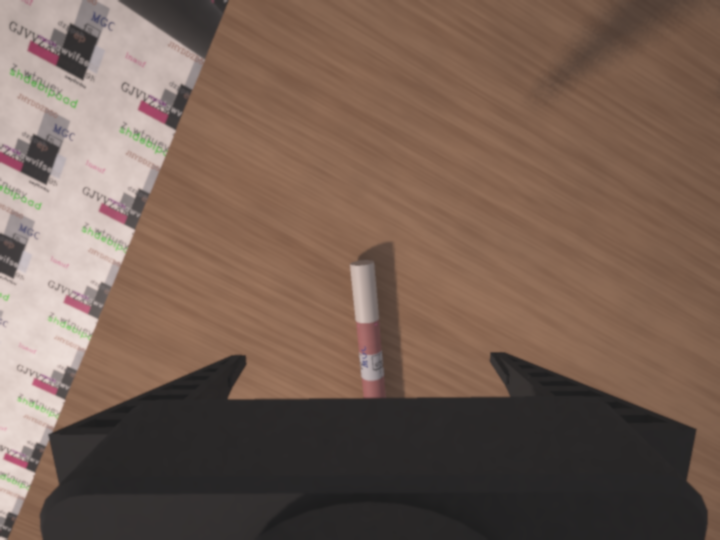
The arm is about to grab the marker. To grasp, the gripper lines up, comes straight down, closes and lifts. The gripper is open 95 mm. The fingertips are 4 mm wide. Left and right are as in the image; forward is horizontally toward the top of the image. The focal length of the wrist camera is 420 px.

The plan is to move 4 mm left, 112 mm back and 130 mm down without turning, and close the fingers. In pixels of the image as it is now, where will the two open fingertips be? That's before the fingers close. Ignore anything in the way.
[297, 420] and [423, 419]

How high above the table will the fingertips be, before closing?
2 mm

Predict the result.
It's held firmly, and lifts cleanly.

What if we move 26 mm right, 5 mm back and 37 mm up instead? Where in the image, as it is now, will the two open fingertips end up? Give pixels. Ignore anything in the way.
[297, 427] and [606, 424]

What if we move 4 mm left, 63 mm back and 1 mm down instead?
[246, 493] and [468, 491]
